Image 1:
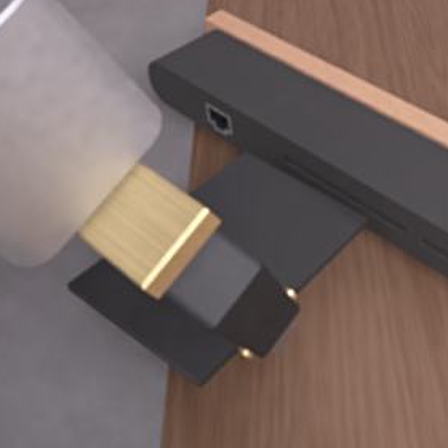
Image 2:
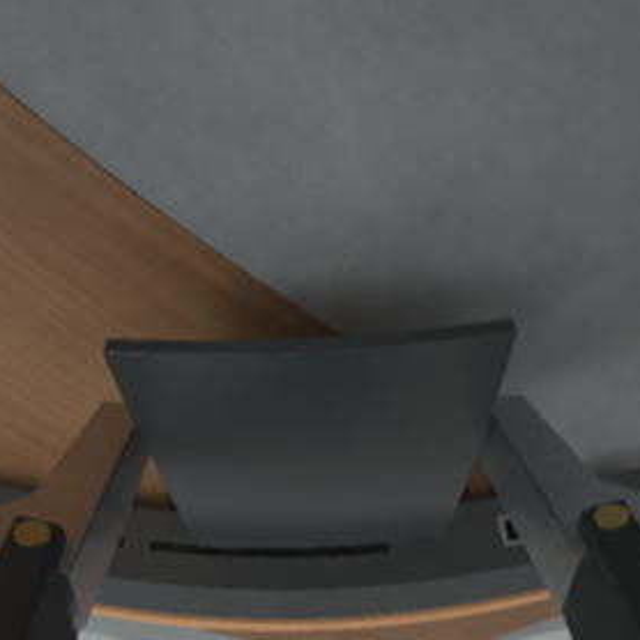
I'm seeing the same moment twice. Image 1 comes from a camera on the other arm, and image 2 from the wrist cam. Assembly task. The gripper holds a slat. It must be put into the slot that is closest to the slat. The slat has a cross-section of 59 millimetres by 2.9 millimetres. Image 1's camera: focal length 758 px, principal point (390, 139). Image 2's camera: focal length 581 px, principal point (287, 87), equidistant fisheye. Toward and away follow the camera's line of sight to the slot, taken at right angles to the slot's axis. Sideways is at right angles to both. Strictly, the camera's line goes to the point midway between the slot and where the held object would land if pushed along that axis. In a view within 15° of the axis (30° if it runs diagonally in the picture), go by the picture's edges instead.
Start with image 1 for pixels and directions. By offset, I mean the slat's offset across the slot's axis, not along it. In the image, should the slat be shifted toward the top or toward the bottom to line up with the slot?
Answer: Toward the bottom
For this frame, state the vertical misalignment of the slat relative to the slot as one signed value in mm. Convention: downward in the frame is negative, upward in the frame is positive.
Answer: +10.0 mm
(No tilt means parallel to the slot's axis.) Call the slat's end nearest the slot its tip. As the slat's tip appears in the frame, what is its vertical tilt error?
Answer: Tip tilted up
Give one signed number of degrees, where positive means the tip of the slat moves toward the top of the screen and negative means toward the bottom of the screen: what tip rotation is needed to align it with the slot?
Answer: -2.5
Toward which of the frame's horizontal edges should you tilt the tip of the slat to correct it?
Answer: Toward the bottom edge
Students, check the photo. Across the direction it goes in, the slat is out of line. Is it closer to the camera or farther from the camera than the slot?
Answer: Farther
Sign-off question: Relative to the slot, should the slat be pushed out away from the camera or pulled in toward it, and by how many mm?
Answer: In toward the camera, 7.6 mm
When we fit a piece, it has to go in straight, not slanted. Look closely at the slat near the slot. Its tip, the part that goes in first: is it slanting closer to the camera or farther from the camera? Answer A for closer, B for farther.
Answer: B
